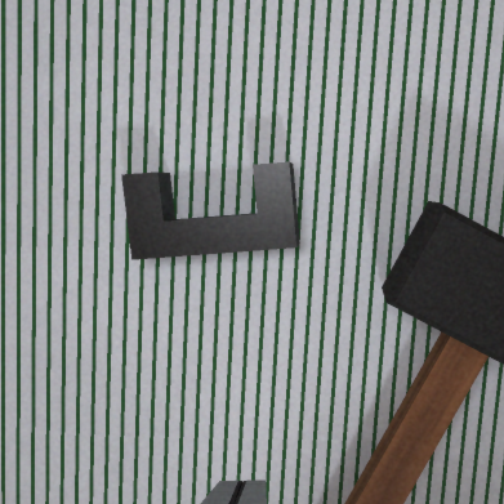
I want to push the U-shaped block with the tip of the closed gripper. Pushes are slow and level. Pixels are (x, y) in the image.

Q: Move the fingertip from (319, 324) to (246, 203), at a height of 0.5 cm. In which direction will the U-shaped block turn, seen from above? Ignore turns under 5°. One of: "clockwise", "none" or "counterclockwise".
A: counterclockwise
